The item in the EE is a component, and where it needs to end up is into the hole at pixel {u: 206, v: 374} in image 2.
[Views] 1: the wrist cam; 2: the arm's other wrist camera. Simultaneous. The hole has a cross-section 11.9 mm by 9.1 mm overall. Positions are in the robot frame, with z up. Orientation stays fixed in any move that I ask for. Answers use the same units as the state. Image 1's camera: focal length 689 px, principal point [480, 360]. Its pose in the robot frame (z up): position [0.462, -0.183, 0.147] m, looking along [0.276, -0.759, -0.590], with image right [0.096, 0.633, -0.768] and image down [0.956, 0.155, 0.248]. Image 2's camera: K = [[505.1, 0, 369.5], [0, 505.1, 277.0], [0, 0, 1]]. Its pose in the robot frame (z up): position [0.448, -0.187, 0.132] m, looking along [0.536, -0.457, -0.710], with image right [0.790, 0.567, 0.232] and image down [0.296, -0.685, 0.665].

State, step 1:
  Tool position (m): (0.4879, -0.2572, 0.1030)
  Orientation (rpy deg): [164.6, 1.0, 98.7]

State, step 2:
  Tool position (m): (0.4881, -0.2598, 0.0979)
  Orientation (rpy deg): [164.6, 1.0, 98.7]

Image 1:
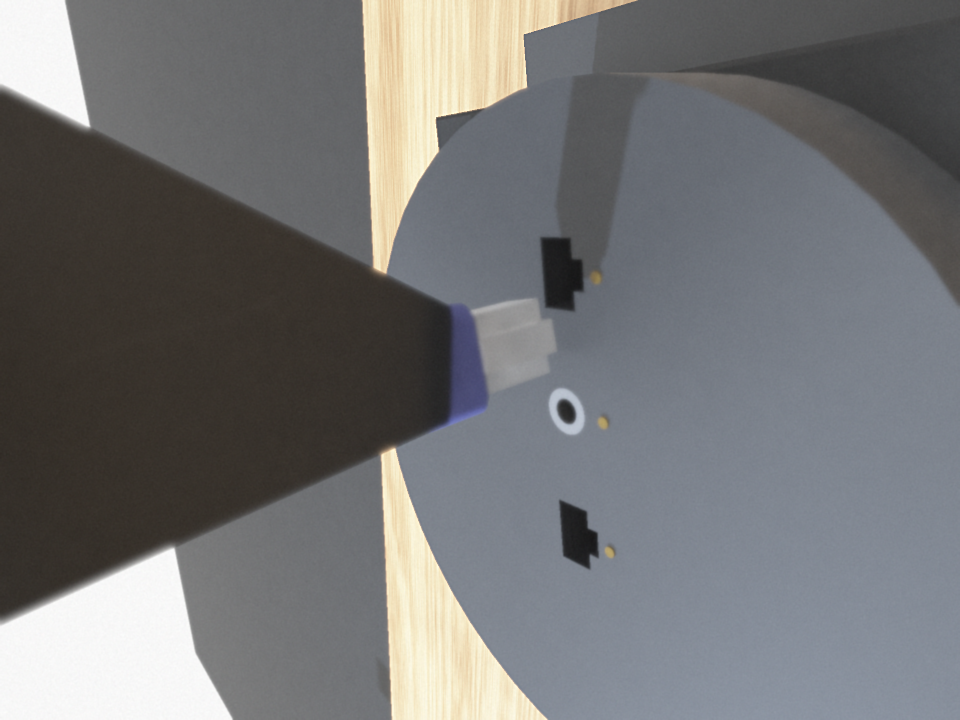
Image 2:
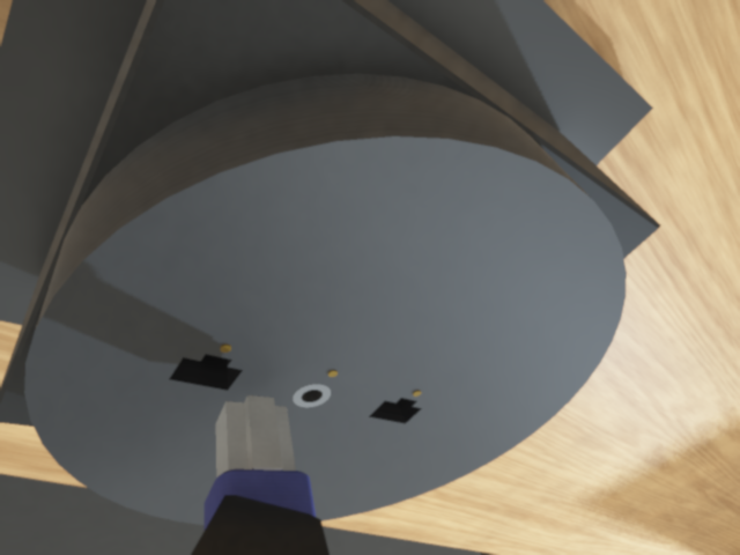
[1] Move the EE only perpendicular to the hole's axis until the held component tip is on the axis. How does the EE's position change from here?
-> (-0.0084, -0.0009, 0.0000)
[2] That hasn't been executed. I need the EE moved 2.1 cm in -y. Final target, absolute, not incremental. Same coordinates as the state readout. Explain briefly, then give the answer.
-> Now at (0.4881, -0.2598, 0.0979)
Move by (0.0000, -0.0210, 0.0000)
x: 0.4881 + 0.0000 = 0.4881
y: -0.2598 - 0.0210 = -0.2808
z: 0.0979 + 0.0000 = 0.0979
So: (0.4881, -0.2808, 0.0979)
